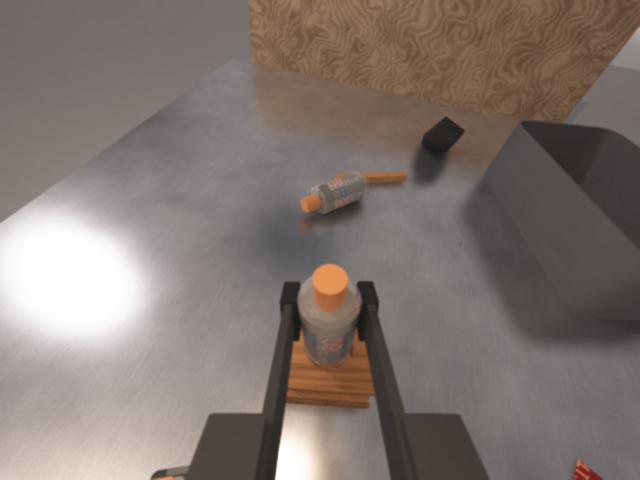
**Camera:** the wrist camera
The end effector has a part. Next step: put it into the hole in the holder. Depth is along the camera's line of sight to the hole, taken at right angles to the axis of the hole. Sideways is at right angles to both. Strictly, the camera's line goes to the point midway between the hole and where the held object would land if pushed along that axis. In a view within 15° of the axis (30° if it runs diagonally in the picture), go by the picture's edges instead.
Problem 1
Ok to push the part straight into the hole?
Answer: No. Swing the part's top 6 degrees right and 3 degrees to the far side, pivoting on its bottom. Then guide it straight in.
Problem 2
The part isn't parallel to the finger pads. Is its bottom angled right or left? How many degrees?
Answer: 0 degrees
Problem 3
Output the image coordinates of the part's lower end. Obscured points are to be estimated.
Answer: x=328, y=342
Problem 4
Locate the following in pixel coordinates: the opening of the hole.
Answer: x=328, y=343
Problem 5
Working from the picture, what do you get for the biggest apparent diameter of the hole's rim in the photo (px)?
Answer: 52 px
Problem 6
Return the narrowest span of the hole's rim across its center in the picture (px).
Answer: 49 px
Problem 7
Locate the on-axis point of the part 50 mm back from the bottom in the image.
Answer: x=329, y=295
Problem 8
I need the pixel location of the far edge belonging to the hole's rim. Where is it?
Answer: x=336, y=321
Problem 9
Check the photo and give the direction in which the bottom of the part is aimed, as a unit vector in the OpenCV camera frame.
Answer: [0.01, 0.64, 0.77]
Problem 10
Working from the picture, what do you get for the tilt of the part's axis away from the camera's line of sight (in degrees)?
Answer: 19 degrees
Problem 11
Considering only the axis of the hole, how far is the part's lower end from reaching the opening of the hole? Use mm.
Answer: 1.4 mm
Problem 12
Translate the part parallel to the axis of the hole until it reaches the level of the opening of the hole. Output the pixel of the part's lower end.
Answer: x=327, y=343
